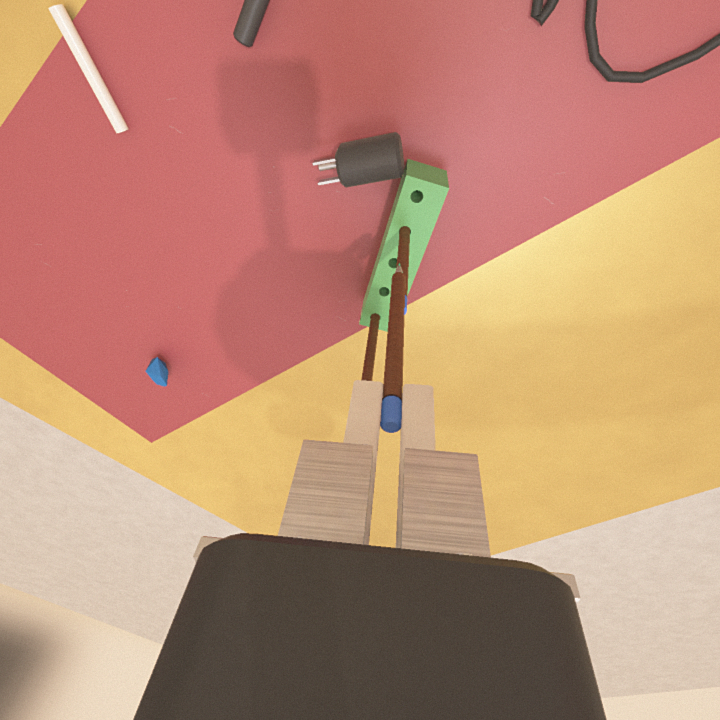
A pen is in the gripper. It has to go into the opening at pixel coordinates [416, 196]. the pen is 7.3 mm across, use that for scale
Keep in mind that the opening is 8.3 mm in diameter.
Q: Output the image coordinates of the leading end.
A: (399, 264)
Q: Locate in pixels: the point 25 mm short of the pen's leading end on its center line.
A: (398, 284)
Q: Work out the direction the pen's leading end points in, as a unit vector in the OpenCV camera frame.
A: [0.09, -0.60, 0.79]
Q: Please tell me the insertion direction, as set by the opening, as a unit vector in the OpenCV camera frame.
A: [0.10, -0.64, 0.76]
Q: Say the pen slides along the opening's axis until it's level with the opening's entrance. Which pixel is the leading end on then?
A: (402, 221)
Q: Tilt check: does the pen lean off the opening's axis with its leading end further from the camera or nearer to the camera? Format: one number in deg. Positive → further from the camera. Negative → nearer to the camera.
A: 3
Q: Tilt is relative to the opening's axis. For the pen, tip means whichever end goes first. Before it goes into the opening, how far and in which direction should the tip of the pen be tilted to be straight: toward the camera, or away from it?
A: 3° toward the camera
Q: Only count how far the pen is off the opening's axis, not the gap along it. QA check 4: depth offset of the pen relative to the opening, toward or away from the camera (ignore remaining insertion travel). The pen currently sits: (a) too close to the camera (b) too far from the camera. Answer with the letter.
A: b
